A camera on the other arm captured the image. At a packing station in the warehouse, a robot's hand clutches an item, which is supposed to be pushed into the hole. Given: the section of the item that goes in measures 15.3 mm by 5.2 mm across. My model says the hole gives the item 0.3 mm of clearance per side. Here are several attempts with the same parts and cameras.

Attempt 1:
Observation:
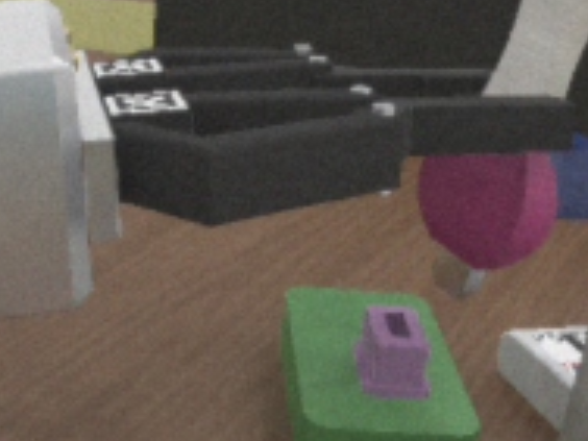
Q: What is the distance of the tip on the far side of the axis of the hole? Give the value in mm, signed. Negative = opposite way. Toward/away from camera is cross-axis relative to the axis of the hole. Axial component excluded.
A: 3.8

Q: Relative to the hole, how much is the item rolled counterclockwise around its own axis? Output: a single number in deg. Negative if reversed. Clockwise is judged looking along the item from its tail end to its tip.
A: 33

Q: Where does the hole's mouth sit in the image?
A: [396, 324]

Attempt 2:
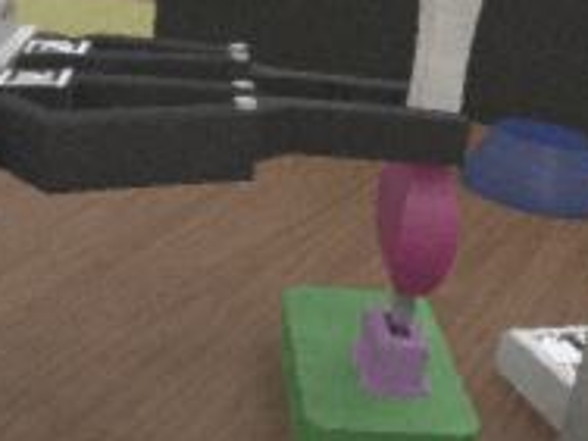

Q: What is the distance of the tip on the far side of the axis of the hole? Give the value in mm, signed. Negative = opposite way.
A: 0.0

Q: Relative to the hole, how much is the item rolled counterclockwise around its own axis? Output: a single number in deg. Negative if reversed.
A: 0

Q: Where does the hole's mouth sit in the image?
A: [396, 324]

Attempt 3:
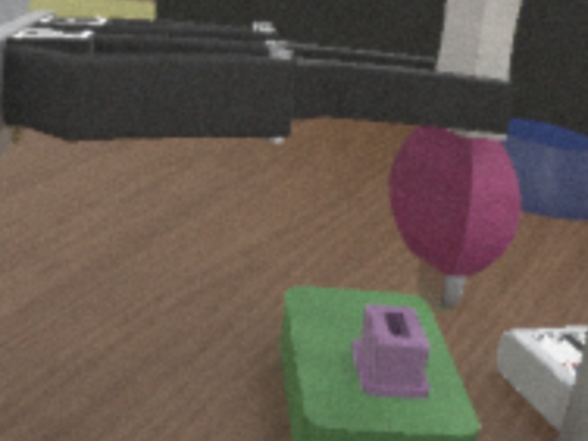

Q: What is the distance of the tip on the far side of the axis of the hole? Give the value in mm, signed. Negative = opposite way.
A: -10.3

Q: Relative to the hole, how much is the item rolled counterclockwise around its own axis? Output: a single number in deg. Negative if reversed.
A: 21

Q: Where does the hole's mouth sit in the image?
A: [396, 324]

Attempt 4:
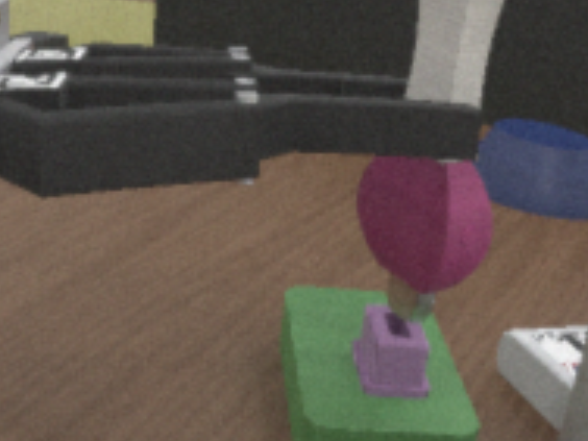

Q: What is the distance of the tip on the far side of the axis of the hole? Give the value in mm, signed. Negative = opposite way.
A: -5.8

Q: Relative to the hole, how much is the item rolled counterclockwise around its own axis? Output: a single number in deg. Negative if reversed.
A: 29

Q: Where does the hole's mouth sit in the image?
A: [396, 324]

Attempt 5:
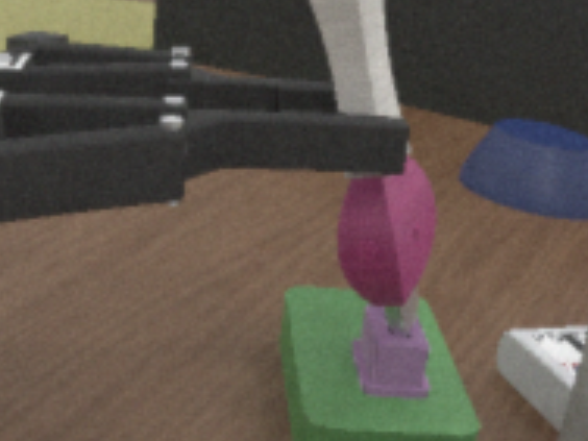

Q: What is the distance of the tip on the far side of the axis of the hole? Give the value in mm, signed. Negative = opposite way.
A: -3.6

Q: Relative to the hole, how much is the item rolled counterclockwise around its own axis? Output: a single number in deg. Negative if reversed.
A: -26

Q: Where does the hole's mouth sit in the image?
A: [396, 324]
